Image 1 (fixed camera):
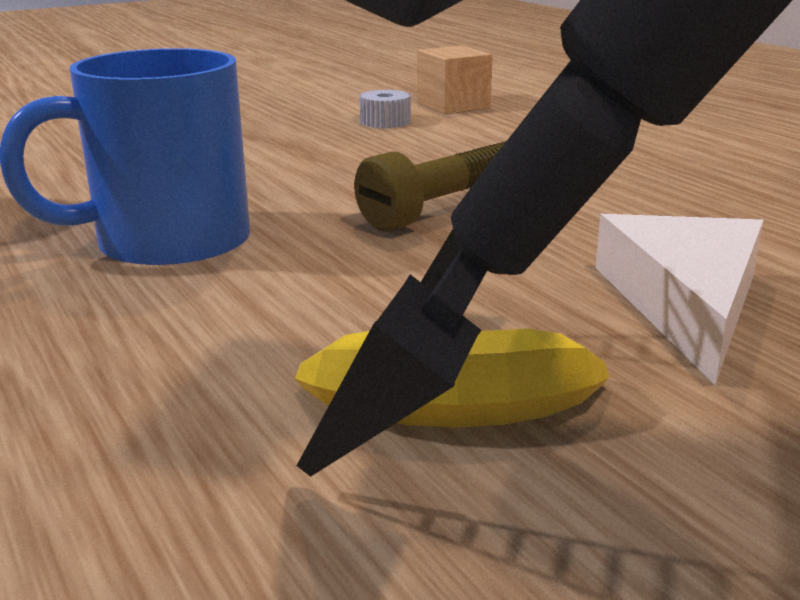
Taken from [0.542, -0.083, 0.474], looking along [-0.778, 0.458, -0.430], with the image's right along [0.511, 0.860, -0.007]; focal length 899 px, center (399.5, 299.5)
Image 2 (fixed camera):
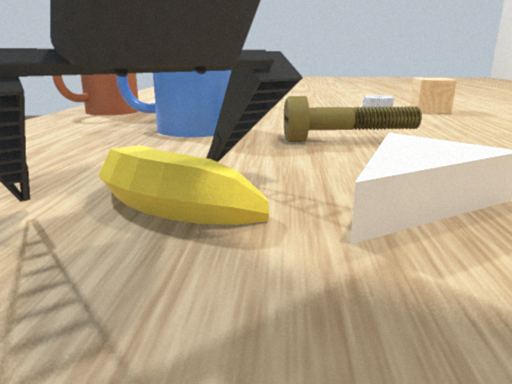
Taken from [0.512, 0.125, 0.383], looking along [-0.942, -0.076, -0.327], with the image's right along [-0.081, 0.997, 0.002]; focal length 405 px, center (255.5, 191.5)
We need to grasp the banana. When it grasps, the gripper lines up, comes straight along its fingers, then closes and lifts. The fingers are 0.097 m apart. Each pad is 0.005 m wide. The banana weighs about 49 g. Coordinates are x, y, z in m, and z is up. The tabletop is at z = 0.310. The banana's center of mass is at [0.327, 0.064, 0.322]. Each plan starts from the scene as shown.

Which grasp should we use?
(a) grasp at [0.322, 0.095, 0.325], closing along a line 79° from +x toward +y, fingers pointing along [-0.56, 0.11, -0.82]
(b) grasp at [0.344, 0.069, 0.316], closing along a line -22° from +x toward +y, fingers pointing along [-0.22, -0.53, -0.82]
(b)

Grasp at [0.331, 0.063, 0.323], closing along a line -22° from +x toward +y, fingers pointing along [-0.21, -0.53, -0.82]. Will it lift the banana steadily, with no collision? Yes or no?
Yes

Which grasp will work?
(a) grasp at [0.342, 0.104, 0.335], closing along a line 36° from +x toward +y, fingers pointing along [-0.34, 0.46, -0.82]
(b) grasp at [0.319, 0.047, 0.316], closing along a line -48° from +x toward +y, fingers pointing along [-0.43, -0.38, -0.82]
(b)

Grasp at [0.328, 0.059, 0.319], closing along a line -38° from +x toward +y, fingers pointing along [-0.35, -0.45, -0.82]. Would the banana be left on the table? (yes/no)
no

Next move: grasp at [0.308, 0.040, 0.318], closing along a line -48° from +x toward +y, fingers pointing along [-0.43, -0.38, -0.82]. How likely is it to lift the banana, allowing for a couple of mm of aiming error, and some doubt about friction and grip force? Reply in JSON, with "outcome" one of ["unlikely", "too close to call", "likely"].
{"outcome": "likely"}

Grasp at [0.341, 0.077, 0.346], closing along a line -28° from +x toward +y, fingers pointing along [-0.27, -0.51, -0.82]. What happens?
The fingers miss it, and close on air.

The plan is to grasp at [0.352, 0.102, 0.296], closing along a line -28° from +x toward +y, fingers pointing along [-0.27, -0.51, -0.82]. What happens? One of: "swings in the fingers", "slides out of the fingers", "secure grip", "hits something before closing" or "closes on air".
hits something before closing
